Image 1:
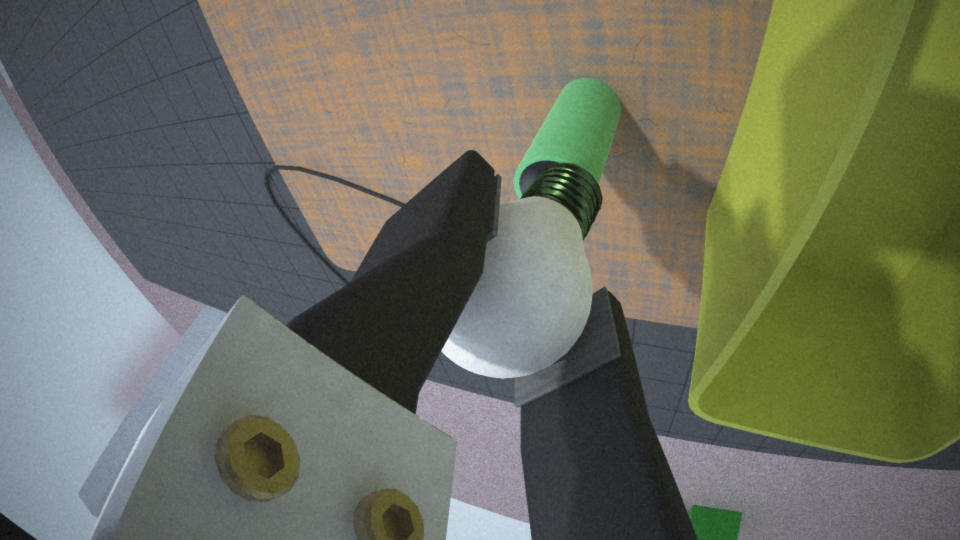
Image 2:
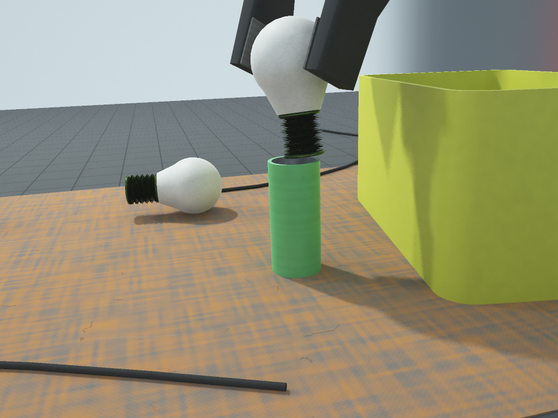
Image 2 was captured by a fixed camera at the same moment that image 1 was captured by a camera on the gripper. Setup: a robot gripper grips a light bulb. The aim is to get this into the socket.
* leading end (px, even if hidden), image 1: [569, 192]
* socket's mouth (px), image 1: [552, 190]
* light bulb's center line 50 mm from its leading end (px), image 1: [470, 342]
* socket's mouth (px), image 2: [293, 160]
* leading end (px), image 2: [304, 155]
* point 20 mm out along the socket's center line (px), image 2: [292, 108]
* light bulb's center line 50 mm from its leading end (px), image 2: [287, 23]
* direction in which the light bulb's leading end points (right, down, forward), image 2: [0.13, 0.97, 0.18]
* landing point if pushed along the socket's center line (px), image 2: [304, 158]
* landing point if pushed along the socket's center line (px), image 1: [570, 189]
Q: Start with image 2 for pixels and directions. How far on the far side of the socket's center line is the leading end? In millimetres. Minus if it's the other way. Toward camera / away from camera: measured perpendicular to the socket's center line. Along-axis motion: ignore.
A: 2
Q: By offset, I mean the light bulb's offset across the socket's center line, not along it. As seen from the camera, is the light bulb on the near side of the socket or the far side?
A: far
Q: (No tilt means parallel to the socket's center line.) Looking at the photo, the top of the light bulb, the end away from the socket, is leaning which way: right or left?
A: left
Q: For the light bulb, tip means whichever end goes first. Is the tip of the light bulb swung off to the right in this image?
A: Yes.
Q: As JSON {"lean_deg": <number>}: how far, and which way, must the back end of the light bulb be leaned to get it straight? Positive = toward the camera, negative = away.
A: {"lean_deg": 6}
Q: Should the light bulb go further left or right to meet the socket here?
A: left
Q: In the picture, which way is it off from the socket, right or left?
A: right
